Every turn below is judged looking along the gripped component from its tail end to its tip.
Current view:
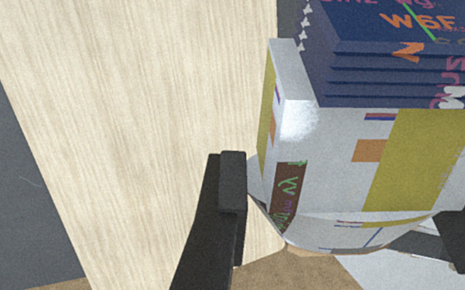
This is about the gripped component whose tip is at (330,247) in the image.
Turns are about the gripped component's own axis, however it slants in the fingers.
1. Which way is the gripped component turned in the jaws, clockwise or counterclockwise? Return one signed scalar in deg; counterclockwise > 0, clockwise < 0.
5

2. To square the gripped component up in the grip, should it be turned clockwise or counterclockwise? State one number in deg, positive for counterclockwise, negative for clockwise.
-5
